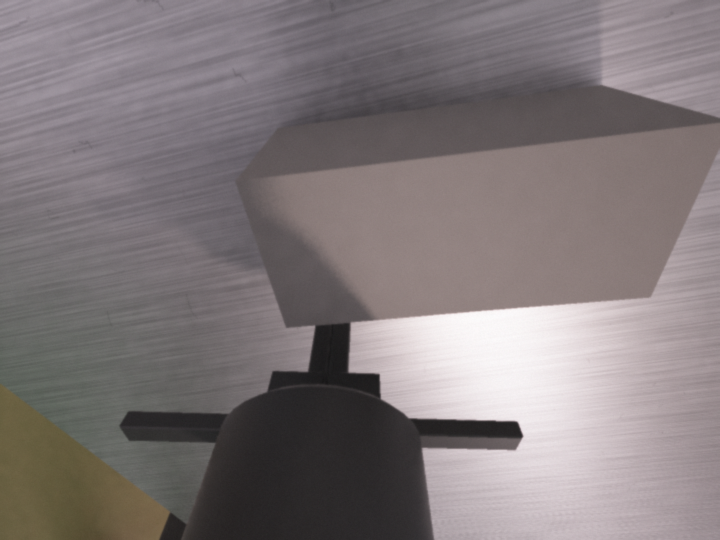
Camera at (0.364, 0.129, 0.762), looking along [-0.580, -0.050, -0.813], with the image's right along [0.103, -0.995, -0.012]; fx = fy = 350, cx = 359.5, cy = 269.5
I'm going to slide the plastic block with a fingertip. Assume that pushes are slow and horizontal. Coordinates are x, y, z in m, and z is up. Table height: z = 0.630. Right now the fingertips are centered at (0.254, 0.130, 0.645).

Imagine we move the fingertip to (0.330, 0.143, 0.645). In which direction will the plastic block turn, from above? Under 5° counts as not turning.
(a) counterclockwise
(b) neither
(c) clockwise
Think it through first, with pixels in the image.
The push goes from (335, 314) to (309, 141).
In the image, it goes mostly up.
The center of mass is at (446, 204). Projected to the push's height, it's at (440, 192).
The push's line passes left of the center of mass.
Pushing up, left of the center of mass, turns it clockwise.
Answer: c

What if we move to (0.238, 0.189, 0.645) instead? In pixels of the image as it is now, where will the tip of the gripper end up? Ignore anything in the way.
(207, 328)

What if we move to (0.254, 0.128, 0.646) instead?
(340, 316)

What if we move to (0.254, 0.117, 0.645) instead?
(363, 317)

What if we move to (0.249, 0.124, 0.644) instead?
(347, 322)

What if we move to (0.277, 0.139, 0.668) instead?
(310, 309)
